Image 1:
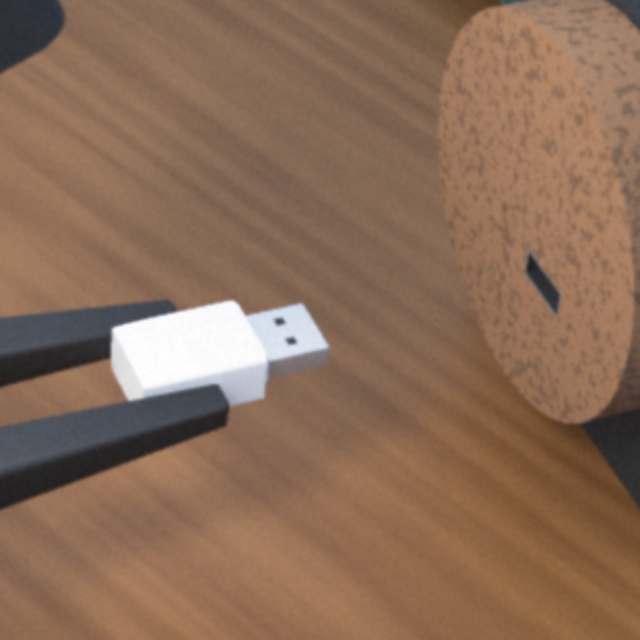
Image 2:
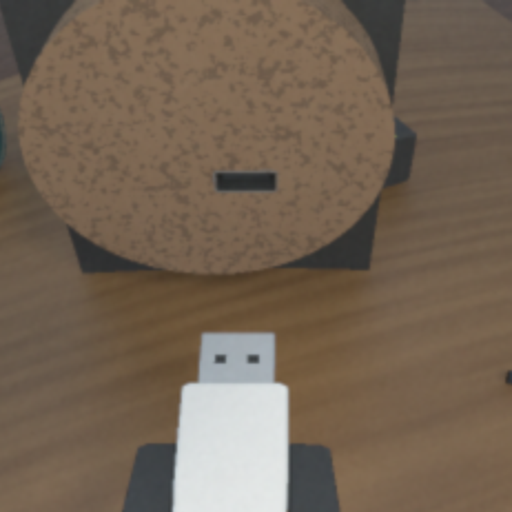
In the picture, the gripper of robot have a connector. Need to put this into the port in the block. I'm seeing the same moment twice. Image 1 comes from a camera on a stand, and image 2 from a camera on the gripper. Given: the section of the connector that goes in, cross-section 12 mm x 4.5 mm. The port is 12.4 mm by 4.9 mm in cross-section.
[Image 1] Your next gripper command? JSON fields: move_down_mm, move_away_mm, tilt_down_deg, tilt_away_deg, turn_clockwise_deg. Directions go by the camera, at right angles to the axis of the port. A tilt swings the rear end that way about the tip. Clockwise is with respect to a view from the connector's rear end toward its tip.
{"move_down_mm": 0.1, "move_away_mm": 0.0, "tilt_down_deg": 0, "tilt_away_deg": 0, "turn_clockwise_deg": 0}
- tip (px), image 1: [315, 334]
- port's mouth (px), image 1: [542, 283]
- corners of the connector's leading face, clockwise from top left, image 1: [302, 302], [329, 346], [327, 366], [301, 322]
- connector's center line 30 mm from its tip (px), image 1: [151, 371]
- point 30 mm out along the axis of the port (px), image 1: [389, 317]
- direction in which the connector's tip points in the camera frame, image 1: [0.93, -0.19, 0.32]
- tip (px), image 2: [238, 340]
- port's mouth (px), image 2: [245, 181]
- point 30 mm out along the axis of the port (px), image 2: [241, 281]
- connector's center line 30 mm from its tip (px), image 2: [231, 501]
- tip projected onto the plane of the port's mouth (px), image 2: [245, 181]
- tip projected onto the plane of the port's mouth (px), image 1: [542, 282]
